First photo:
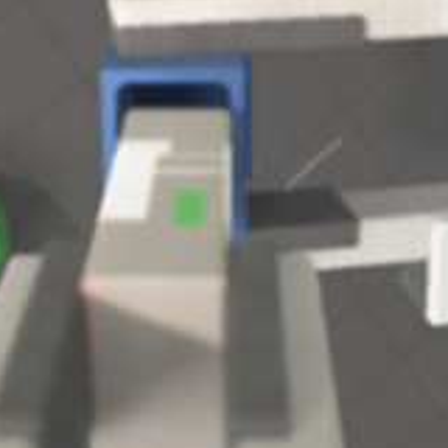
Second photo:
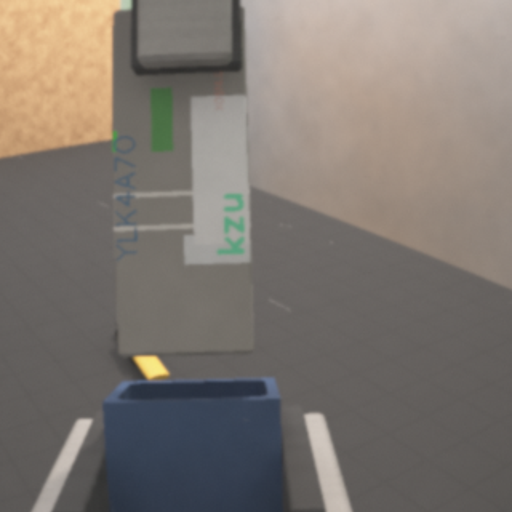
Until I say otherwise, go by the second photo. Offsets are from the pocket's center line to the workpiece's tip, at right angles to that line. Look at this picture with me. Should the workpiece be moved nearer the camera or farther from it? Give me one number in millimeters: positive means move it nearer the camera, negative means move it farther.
-1.1 mm
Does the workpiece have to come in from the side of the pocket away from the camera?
No
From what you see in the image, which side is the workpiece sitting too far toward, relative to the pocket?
The left
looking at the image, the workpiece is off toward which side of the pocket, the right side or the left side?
the left side
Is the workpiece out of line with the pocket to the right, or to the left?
left
